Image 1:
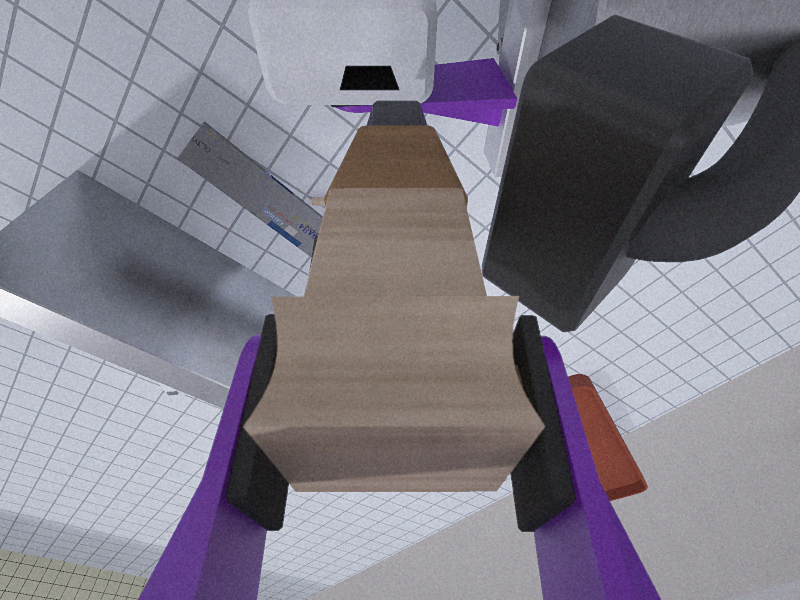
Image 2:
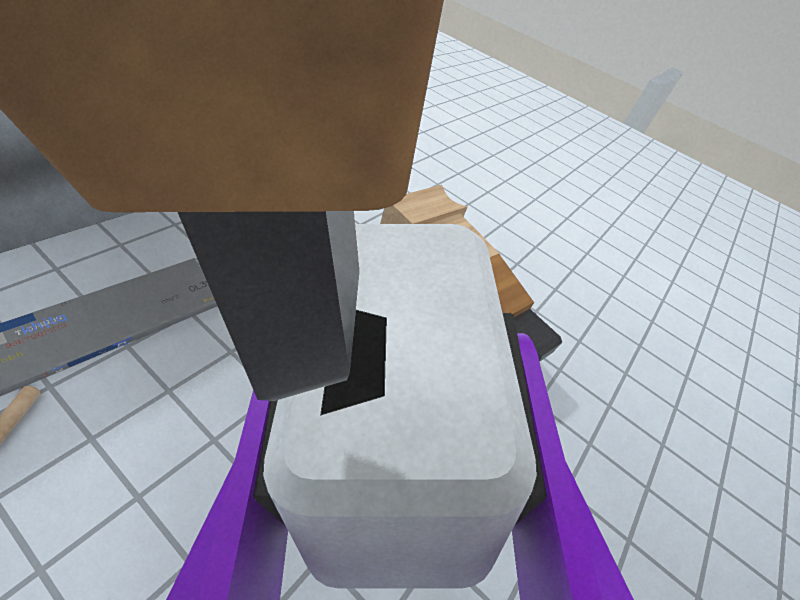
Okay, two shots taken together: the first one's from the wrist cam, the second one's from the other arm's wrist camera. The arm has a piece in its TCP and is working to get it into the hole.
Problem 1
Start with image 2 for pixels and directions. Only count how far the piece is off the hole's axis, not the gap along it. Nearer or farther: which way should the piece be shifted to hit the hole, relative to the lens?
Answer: Farther
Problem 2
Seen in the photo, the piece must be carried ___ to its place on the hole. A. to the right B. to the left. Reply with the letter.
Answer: A
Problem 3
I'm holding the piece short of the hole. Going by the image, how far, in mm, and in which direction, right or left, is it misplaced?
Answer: 3.2 mm, left
